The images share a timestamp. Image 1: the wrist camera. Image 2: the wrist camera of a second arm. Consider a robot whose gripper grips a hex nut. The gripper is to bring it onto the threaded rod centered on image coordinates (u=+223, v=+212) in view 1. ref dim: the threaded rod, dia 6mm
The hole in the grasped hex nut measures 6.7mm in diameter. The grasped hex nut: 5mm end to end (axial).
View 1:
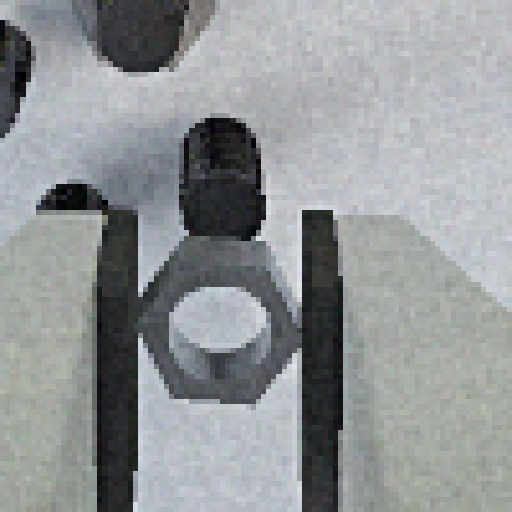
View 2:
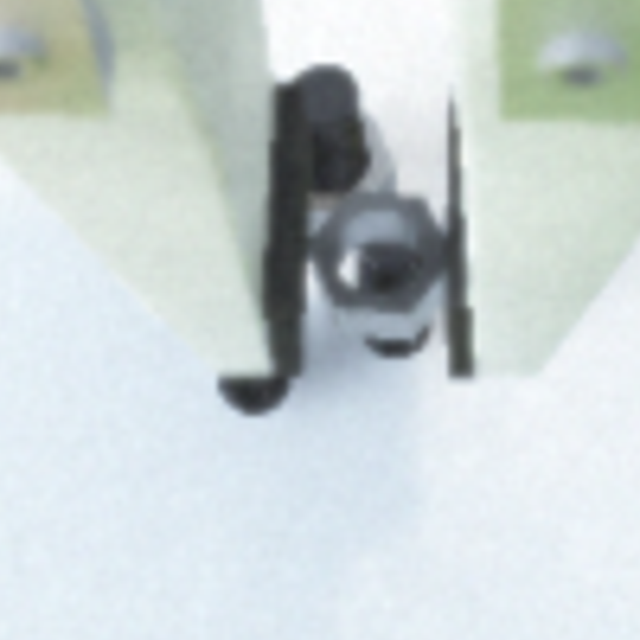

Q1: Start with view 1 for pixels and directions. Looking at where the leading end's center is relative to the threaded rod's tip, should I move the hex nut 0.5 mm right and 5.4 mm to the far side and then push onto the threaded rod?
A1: Not yet. That move goes the wrong way. Swing the hex nut's tail end 4° to the near side, pivoting on its leading end. Shift the hex nut 0.5 mm right and 5.4 mm to the near side. Then slide it straight on.
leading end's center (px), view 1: (219, 304)
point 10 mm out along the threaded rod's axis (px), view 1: (226, 256)
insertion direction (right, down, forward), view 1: [-0.01, -0.14, 0.99]
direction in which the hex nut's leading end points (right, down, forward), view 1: [0.01, -0.20, 0.98]
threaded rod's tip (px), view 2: (390, 234)
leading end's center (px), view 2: (383, 279)
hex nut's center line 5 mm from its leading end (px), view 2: (380, 252)
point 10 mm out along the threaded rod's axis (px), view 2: (387, 170)
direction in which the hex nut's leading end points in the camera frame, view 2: [0.03, 0.52, 0.85]
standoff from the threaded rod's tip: 3.1 mm
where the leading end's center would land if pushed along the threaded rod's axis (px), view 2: (384, 298)
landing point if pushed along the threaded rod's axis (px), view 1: (219, 289)
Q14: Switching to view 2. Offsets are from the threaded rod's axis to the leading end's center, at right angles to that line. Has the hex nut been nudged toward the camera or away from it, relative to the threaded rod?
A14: Toward it
